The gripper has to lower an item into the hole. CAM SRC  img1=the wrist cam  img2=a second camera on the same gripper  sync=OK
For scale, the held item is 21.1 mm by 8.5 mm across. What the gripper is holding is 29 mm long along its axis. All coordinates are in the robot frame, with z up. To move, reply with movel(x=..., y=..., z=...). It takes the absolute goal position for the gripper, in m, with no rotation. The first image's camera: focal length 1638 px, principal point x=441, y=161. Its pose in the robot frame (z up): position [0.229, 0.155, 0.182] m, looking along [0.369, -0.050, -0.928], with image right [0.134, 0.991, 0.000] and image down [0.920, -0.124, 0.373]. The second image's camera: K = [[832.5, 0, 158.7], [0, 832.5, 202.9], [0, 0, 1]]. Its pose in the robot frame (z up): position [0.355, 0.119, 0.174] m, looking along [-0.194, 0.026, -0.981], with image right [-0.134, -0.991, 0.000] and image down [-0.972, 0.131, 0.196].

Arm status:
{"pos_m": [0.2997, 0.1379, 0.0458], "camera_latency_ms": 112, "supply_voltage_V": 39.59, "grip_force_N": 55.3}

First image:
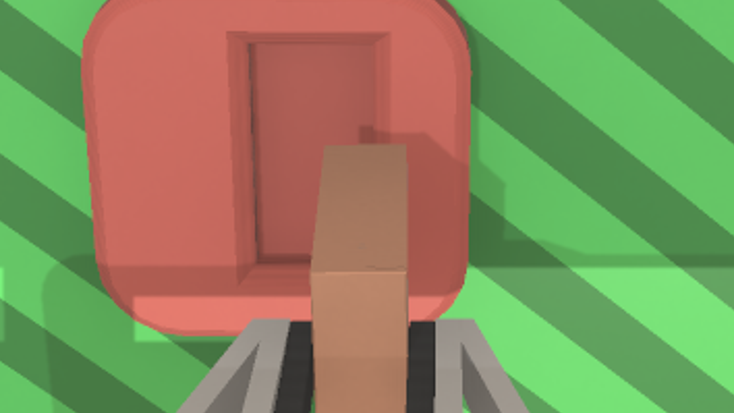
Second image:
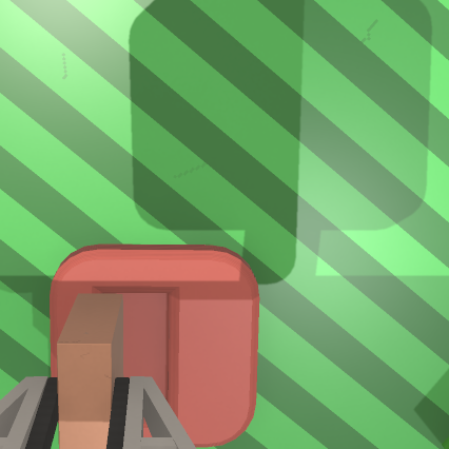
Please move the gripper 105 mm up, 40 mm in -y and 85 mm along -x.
movel(x=0.2147, y=0.0979, z=0.1508)
